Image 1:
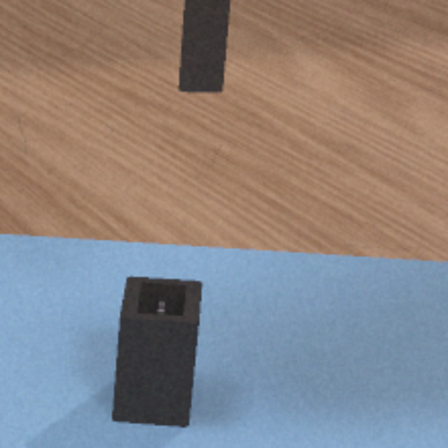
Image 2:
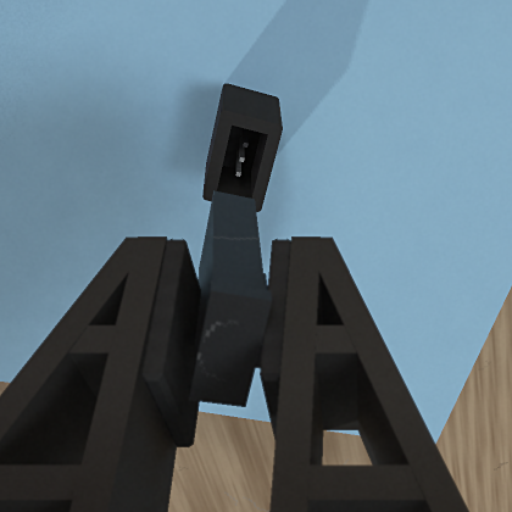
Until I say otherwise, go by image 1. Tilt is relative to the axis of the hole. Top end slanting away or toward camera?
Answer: toward
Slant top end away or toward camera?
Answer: away
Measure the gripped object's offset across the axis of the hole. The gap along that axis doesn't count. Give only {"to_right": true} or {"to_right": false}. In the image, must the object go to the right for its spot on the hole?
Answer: {"to_right": false}
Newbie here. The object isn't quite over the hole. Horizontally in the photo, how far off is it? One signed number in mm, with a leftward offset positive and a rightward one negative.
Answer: -2.2 mm
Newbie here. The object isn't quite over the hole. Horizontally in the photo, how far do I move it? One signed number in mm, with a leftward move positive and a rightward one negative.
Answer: +2.2 mm
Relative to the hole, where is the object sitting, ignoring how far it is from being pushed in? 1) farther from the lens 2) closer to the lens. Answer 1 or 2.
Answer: 2
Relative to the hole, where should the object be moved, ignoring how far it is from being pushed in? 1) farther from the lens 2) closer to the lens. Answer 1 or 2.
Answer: 1
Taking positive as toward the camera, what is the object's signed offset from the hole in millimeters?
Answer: +1.5 mm
